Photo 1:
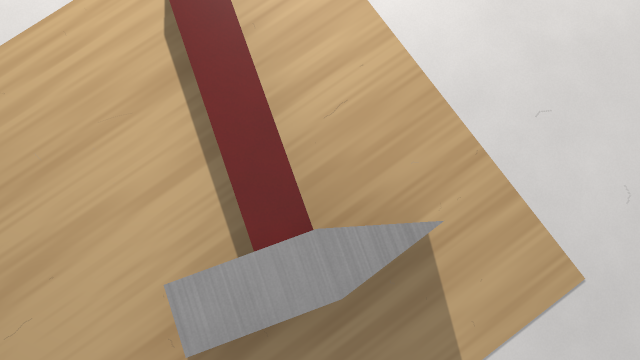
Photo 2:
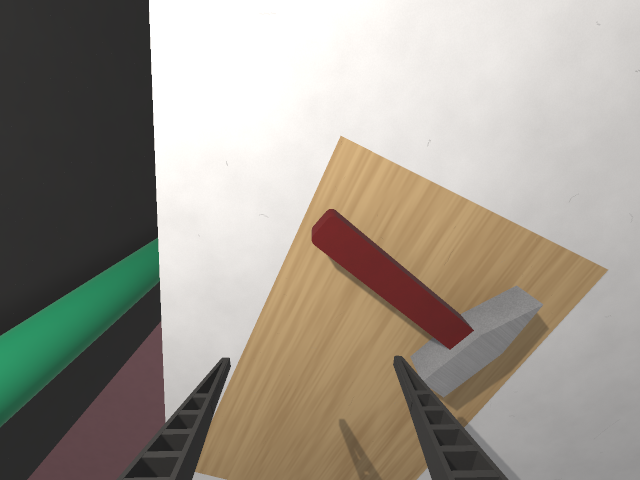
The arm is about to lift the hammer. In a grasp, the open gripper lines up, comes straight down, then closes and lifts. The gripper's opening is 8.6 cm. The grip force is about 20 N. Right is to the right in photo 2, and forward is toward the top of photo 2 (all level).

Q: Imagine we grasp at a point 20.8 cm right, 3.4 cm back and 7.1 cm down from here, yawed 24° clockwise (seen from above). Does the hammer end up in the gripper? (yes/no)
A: no
